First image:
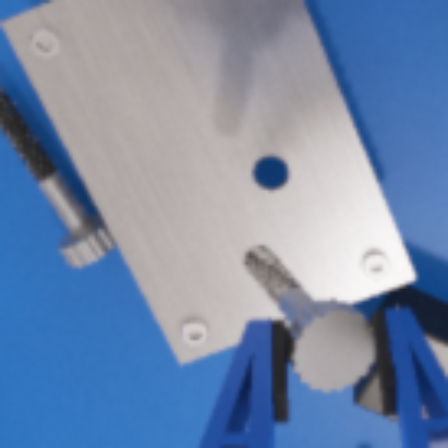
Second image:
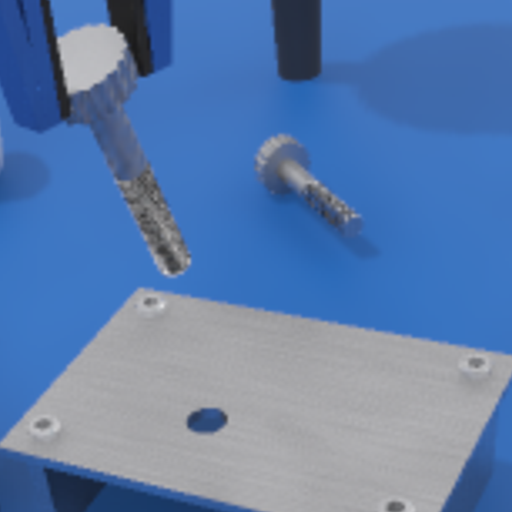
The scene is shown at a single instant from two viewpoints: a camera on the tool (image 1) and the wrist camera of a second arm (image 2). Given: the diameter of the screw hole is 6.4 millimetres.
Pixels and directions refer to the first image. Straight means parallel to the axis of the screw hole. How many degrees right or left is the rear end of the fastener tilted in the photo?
18° right.
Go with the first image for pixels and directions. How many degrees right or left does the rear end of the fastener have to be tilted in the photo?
18° left.
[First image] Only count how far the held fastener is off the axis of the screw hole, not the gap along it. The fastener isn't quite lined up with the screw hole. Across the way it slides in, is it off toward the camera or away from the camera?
away
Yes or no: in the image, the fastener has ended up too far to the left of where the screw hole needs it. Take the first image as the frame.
Yes
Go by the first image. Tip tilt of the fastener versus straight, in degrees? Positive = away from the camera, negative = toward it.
+4°
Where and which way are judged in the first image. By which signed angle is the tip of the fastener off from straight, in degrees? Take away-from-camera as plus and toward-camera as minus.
+4°
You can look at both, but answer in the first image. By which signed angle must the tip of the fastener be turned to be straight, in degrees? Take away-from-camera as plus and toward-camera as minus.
-4°
